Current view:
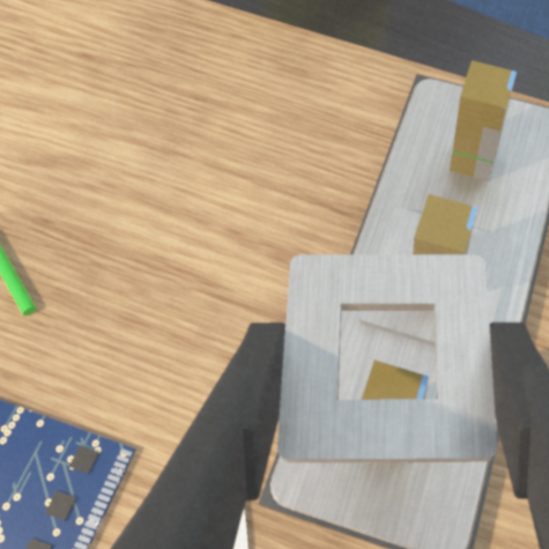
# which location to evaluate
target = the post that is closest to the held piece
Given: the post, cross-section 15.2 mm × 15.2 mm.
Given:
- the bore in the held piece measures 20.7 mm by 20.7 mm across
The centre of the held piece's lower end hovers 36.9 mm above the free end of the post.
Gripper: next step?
Turn the held piece 17° clockwise, as seen from its back end. Then push it straight on.
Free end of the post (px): (393, 395)
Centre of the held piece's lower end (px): (387, 356)
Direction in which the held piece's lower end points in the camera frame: [-0.02, 0.49, 0.87]
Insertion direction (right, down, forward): [-0.02, 0.49, 0.87]
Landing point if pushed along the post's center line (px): (387, 397)
